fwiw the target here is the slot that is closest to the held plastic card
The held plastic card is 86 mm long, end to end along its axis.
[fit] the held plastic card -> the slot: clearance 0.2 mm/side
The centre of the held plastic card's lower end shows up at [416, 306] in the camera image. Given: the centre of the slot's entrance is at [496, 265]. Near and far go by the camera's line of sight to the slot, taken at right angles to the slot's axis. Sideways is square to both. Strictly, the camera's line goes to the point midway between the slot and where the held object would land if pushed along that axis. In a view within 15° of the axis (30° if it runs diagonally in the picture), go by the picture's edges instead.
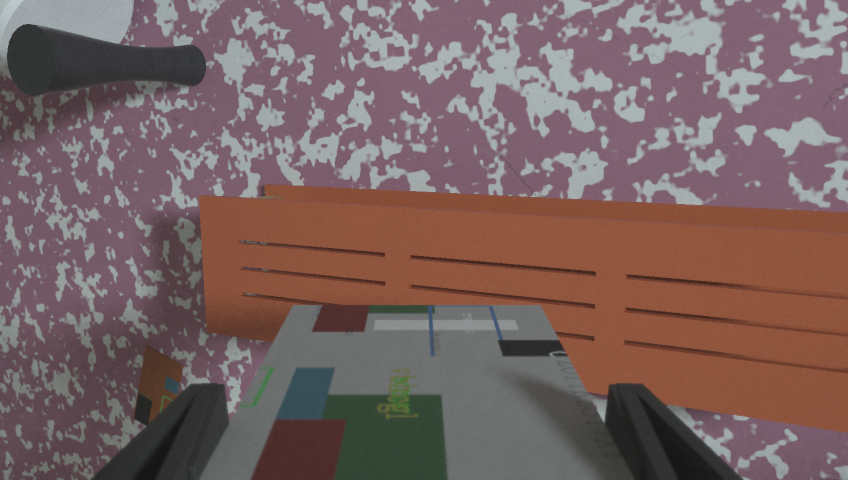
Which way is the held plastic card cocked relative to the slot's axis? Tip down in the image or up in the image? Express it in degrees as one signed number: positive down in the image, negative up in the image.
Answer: -14
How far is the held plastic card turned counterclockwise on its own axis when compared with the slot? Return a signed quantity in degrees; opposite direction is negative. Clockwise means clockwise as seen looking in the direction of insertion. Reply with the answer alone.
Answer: -1
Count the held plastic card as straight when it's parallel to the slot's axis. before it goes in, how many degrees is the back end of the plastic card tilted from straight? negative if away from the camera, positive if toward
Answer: +23°
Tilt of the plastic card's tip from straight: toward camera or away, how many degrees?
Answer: Away, 23°
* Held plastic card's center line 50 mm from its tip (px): [416, 394]
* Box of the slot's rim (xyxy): [410, 255, 592, 276]
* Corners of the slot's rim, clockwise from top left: [410, 255], [592, 271], [591, 276], [410, 259]
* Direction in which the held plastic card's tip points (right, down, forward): [0.00, -0.19, 0.98]
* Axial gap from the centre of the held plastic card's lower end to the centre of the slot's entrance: 47 mm
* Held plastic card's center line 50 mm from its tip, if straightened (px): [278, 378]
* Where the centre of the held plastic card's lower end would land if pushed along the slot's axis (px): [496, 265]
